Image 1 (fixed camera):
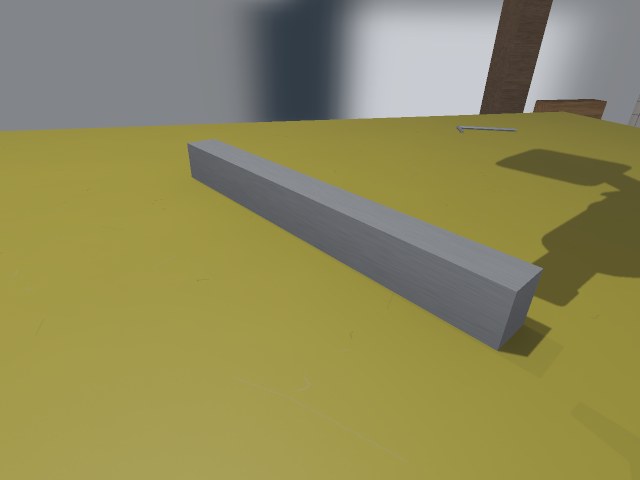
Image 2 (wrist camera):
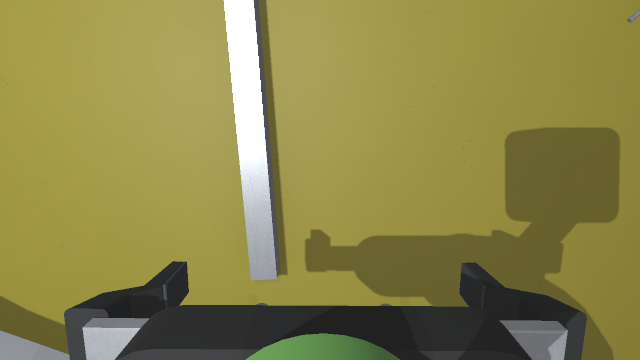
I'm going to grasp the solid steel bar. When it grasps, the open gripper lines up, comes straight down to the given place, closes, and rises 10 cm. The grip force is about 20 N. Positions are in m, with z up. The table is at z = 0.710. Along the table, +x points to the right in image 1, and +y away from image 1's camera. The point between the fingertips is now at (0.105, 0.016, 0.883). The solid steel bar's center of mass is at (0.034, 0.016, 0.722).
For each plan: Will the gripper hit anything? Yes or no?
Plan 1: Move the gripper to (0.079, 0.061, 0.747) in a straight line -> No
